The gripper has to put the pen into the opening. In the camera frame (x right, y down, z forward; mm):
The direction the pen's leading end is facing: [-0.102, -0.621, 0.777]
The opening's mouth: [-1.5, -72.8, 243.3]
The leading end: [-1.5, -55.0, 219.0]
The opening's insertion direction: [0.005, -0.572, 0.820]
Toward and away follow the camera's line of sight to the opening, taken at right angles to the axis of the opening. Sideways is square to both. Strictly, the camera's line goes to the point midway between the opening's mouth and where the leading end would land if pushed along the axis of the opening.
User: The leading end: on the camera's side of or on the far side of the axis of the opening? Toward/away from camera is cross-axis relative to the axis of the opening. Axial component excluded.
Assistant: far side
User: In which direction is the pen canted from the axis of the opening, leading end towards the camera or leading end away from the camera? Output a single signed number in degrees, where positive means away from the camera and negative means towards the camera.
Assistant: -4
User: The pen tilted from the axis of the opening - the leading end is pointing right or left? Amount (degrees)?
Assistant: 6° left
